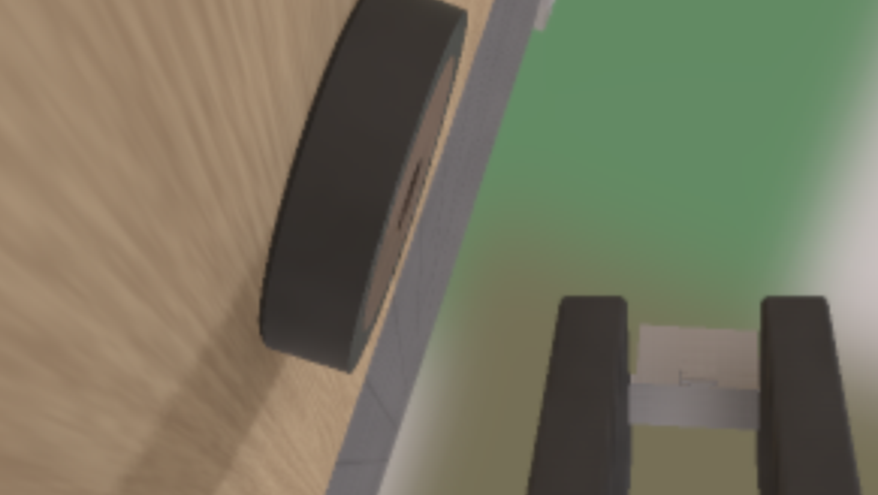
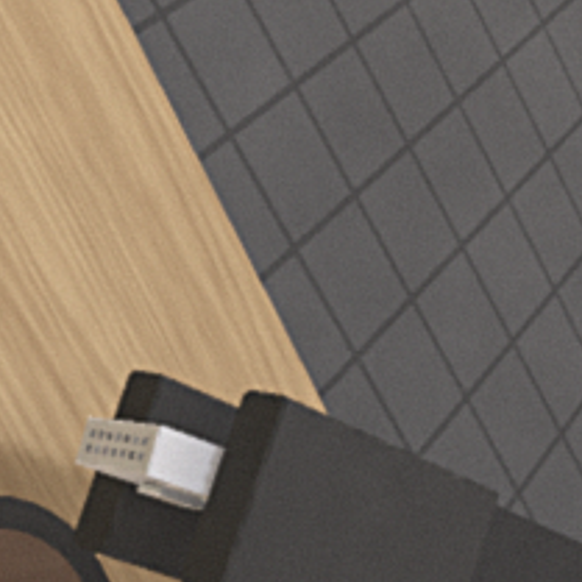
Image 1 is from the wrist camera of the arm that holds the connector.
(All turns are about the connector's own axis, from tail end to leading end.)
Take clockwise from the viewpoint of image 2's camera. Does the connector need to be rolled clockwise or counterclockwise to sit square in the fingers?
Clockwise
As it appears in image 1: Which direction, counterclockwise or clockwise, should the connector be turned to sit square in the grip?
Counterclockwise
